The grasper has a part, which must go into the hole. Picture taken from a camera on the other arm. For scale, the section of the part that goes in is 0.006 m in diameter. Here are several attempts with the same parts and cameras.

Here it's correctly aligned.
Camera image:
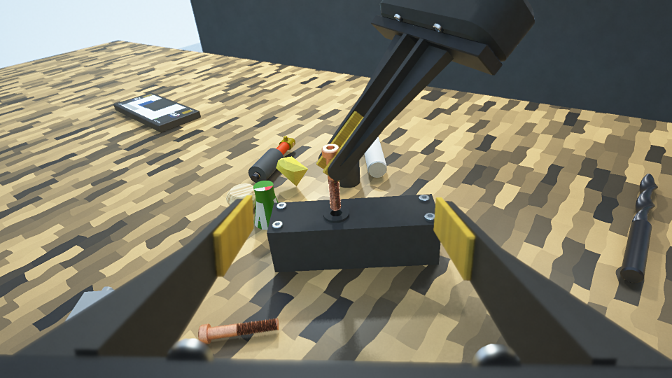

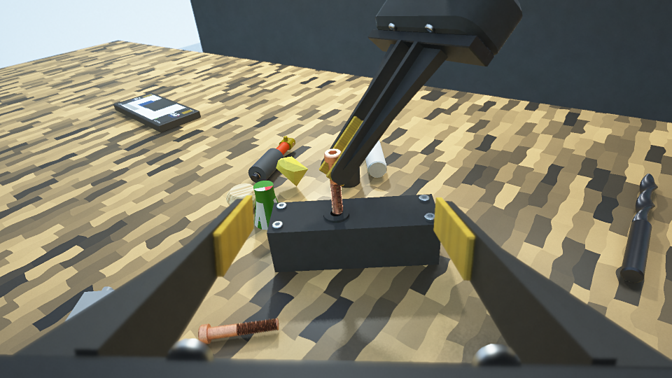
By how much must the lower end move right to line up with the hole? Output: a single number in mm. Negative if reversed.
-1
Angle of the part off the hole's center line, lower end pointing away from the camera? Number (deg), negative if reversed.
0.0
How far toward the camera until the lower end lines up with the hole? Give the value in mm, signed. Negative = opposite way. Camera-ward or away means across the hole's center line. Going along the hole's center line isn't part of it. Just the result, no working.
1
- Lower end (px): (337, 211)
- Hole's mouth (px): (336, 212)
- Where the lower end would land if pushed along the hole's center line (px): (337, 211)
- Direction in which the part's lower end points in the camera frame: [0.07, 0.84, 0.54]

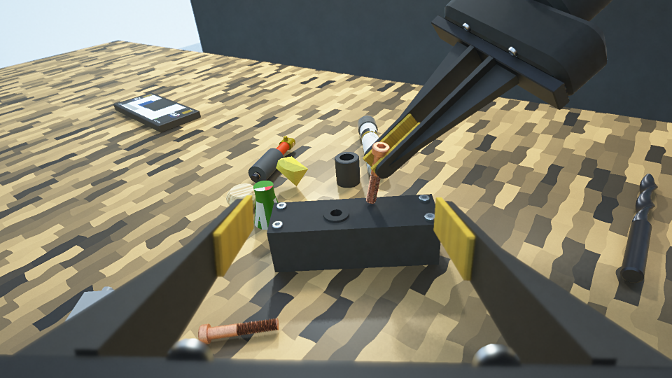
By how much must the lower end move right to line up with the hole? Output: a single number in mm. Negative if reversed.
-20
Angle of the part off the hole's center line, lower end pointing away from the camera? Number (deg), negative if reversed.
6.4
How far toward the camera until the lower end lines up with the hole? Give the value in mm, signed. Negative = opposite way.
9
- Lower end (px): (370, 200)
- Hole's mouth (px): (336, 212)
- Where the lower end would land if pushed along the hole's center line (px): (370, 201)
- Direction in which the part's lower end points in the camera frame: [-0.09, 0.77, 0.63]

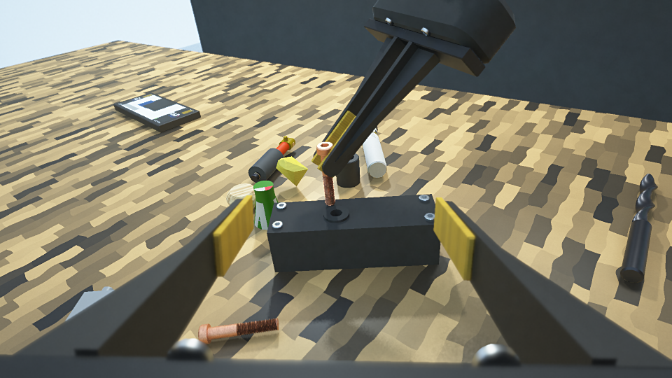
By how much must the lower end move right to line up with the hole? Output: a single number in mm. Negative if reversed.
3
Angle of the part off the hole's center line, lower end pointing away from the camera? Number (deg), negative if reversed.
0.0
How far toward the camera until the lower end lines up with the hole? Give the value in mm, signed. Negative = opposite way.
10
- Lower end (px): (330, 203)
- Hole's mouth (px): (336, 212)
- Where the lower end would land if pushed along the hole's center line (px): (330, 203)
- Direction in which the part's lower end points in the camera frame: [0.07, 0.84, 0.54]

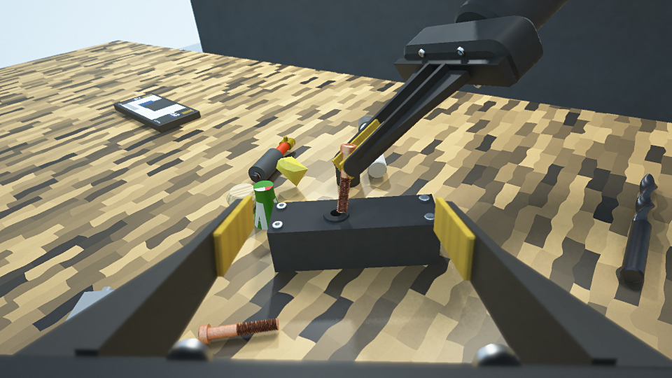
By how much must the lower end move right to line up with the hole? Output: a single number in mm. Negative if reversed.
-3
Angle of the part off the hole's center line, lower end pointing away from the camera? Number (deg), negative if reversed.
-17.7
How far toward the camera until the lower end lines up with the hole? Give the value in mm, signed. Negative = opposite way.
-2
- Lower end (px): (341, 211)
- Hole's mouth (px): (336, 212)
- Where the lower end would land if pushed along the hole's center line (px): (342, 214)
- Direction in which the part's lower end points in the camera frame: [-0.10, 0.96, 0.25]

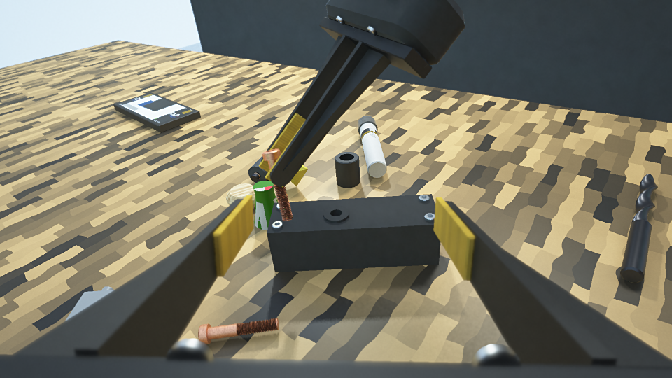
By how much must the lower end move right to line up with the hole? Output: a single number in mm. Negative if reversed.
27
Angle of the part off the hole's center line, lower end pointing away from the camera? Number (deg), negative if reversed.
-18.4
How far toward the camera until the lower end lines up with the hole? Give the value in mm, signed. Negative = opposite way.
-9
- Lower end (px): (287, 219)
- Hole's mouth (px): (336, 212)
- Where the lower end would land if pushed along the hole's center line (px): (289, 228)
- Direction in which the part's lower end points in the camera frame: [0.20, 0.95, 0.25]

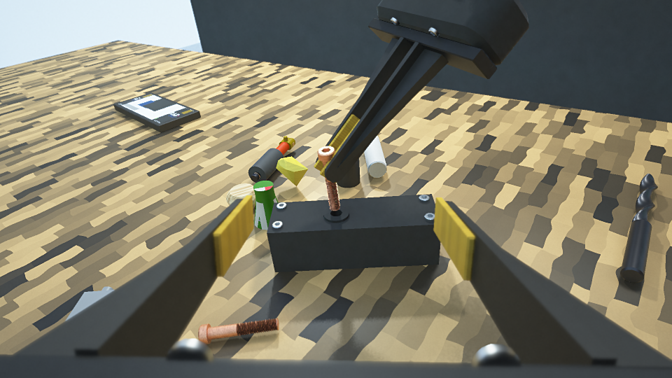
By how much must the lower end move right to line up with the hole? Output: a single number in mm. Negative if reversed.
0
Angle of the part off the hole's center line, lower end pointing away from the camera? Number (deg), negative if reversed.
2.0
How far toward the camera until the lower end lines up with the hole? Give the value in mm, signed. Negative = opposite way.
2
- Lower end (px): (335, 208)
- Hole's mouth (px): (336, 212)
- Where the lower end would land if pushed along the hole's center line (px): (335, 210)
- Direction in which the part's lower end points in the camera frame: [0.12, 0.82, 0.57]
